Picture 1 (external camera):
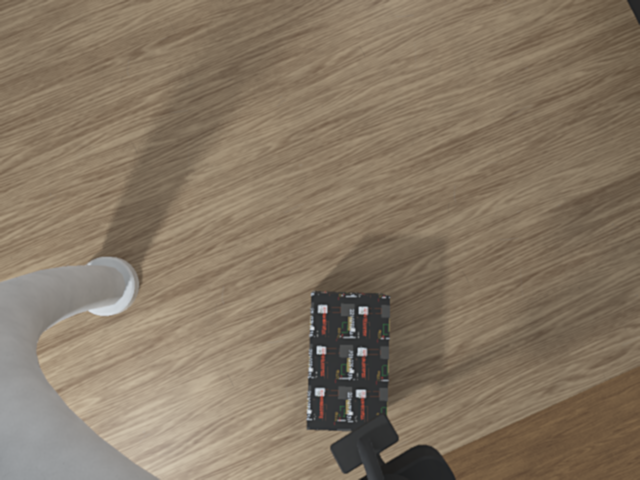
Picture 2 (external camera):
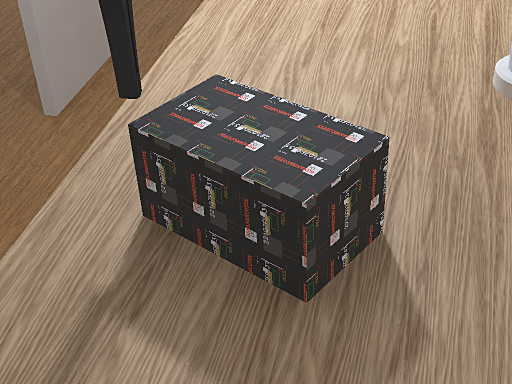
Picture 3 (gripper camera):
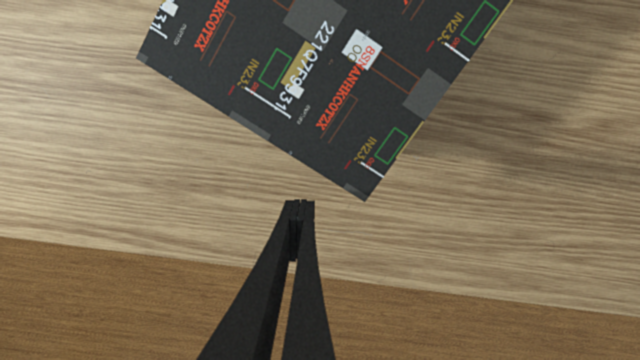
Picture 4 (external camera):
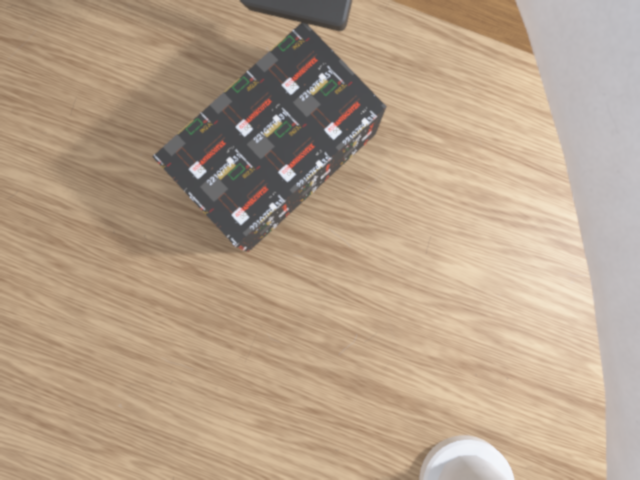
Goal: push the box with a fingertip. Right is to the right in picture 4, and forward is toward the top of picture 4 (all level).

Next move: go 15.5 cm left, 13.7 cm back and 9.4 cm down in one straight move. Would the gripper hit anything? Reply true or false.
true
